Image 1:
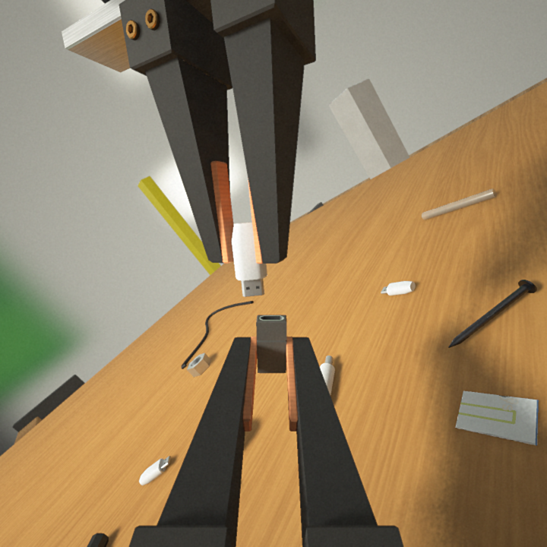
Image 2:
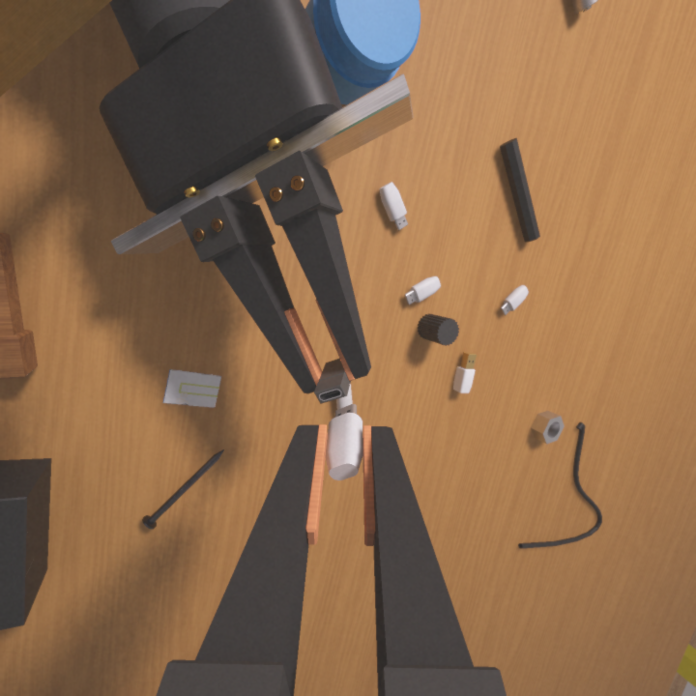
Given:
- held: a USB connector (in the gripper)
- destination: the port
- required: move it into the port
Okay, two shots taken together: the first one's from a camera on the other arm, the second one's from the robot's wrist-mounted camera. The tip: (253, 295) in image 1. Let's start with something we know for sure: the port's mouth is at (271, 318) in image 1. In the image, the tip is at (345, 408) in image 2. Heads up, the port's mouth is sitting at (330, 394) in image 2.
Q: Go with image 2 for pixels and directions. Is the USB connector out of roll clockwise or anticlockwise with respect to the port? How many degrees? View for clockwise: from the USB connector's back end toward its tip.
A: 3.7° anticlockwise

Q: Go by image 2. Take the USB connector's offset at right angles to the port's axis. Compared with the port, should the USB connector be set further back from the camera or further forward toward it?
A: Further back

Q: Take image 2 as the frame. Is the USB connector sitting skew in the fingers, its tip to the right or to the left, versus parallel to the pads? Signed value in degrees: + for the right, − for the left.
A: 0.0

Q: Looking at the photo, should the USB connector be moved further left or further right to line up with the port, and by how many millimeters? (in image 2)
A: Further left, 6.9 mm

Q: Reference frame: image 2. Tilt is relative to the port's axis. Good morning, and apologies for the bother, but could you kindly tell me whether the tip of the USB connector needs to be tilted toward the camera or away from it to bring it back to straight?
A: Away

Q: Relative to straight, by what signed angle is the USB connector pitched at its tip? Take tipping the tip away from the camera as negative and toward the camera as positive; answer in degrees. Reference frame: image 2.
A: +2.4°

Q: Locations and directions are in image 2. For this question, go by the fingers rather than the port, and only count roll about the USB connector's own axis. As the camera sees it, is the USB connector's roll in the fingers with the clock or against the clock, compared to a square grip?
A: against the clock

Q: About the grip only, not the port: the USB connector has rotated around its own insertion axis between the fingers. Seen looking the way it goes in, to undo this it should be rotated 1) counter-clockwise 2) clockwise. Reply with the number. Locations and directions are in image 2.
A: 2
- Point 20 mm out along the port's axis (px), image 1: (271, 268)
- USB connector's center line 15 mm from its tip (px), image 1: (249, 256)
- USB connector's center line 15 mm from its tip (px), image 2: (344, 440)
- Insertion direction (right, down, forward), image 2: [0.13, -0.47, 0.87]
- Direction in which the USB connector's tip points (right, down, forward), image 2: [0.01, -0.54, 0.84]
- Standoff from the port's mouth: 8.3 mm
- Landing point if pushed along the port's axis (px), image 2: (349, 395)
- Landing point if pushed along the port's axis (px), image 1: (254, 314)

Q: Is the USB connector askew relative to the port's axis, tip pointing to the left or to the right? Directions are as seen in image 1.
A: Right

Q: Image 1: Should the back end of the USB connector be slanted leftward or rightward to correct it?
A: It should be slanted rightward.

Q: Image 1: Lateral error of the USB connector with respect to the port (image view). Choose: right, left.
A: Left
